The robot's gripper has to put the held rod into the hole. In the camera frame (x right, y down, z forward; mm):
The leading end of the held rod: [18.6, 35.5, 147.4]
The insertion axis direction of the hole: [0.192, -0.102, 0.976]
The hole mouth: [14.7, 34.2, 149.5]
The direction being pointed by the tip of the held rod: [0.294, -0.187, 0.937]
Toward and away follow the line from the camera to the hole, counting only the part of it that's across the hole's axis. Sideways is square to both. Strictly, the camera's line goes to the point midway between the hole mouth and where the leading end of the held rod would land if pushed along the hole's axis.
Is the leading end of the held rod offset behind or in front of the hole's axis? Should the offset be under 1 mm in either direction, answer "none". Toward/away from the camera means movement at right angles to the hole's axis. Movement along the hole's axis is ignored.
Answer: none
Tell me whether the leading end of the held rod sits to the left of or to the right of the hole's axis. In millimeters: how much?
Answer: 4.4 mm right
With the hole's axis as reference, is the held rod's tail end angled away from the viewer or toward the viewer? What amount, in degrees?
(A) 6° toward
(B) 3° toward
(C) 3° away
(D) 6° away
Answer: D
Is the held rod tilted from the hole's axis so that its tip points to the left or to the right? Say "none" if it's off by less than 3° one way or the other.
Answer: Right
